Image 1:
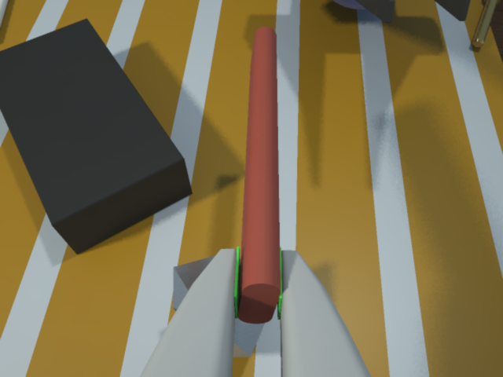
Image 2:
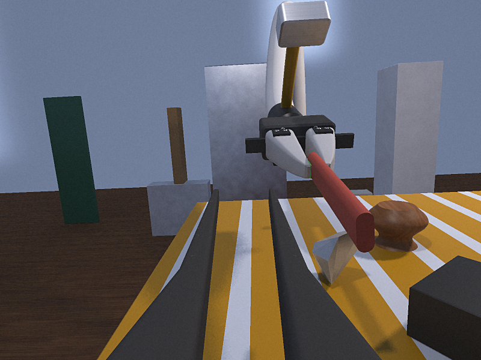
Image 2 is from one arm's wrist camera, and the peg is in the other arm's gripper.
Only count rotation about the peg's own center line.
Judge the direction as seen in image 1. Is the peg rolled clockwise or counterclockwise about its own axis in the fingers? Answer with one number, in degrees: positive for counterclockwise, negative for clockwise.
-6
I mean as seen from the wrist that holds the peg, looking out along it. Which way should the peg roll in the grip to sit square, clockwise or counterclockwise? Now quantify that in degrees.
counterclockwise, 6 degrees
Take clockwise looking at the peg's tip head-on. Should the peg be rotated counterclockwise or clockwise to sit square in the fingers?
clockwise
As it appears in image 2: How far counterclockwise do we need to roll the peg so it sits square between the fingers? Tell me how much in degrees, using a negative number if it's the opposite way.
-6
